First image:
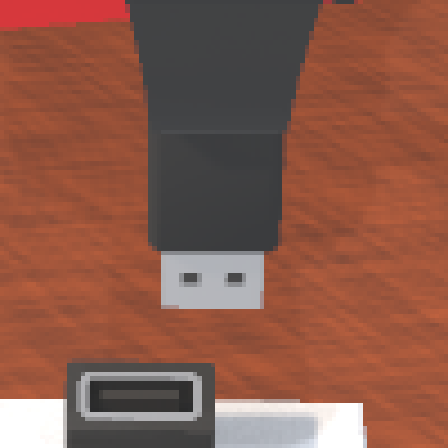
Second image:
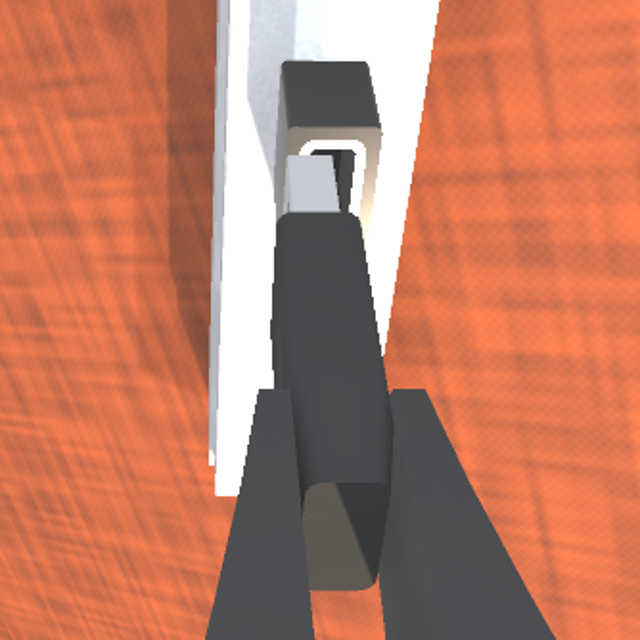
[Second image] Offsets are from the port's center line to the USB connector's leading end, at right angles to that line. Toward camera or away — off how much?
9.0 mm toward the camera.
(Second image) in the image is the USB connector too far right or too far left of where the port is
too far left
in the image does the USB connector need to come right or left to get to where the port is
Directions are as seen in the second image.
right
